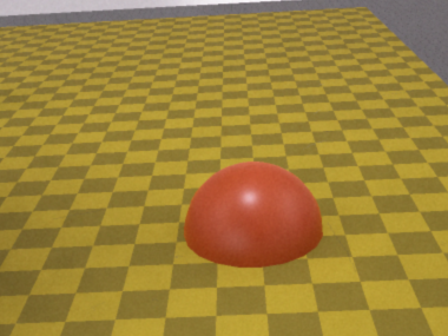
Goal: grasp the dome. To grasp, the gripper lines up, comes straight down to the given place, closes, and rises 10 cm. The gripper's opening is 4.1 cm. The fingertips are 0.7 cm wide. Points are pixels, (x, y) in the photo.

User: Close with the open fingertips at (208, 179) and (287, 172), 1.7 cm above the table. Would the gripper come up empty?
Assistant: Yes.
